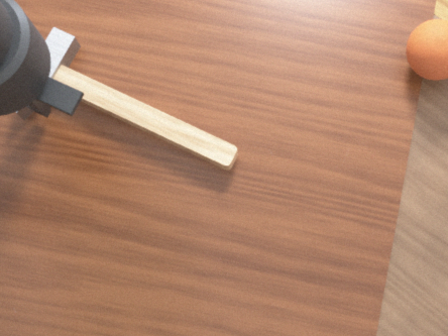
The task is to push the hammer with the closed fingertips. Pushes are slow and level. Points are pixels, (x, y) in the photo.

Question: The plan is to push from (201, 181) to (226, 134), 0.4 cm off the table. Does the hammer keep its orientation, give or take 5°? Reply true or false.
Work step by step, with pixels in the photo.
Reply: In the photo, it goes mostly up.
The center of mass is at (60, 74).
The push's line passes right of the center of mass.
Pushing up, right of the center of mass, turns it counterclockwise.
Answer: false
